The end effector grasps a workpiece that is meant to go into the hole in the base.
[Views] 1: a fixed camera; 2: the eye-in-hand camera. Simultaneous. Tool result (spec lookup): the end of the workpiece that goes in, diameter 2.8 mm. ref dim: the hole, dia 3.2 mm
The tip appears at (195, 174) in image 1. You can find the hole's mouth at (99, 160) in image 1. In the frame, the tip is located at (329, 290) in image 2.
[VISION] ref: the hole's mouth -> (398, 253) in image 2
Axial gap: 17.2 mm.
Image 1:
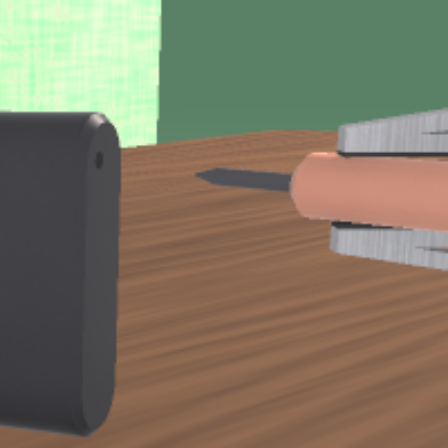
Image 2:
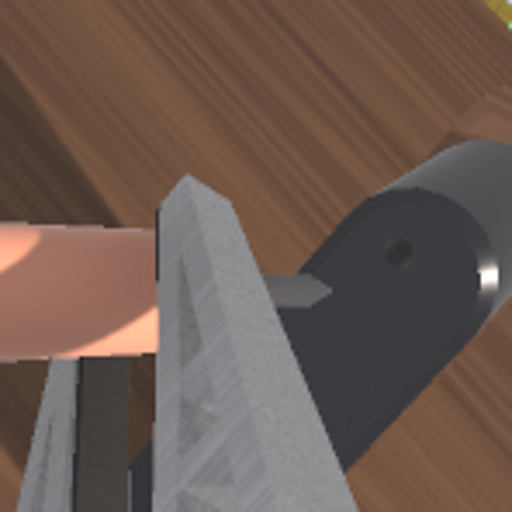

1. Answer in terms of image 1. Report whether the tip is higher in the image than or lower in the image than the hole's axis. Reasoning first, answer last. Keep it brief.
Tip at (195, 174), hole at (99, 160)
Gap along the axis ≈ 17.2 mm
Pushed straight in, it lands at (95, 171)
Its miss has a component of 11.2 px toward the bottom of the picture
Scale that way ≈ 6.03 px/mm
Offset = 11.2 / 6.03 = 1.9 mm
Final answer: Lower
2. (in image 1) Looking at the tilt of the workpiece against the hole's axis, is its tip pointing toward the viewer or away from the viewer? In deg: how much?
18 deg away
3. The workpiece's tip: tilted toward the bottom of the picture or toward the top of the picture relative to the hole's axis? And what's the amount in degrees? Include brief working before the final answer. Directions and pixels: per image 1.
Tip at (195, 174)
30 mm back along its center line: (364, 189)
If it were straight, that would be at (389, 180)
The difference has a component of 9.3 px toward the bottom of the picture
At about 6.81 px/mm, that's 9.3 / 6.81 = 1.4 mm
Its back end leans asin(1.4 / 30) = 3° that way, so its tip points toward the top of the picture
Final answer: 3 deg up
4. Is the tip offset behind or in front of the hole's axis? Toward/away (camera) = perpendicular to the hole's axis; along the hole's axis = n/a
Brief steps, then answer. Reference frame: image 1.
Image 1: tip at (195, 174), hole at (99, 160)
Image 2: tip at (329, 290), hole at (398, 253)
Let g be the gap along the axis, d the offset away from image 1's camera, and s the offset downward in image 1
s ≈ 1.9 mm
In image 1 it looks 15.4 mm out along the axis: 0.93 g + 0.38 d = 15.4
In image 2 it looks -1.2 mm across the axis (down is positive): 1.0 d + 0.07 s = -1.2
Solving: g = 17.1 mm, d = -1.3 mm
Final answer: In front
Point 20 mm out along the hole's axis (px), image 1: (216, 163)
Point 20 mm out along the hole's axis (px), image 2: (345, 295)
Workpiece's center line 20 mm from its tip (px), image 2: (210, 291)
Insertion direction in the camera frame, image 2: [0.31, -0.26, 0.92]
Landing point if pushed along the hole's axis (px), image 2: (376, 255)
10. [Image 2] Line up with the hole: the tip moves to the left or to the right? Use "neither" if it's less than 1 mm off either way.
Right
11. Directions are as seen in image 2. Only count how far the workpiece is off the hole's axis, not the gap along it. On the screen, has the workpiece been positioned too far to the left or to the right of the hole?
It has been positioned too far to the left.
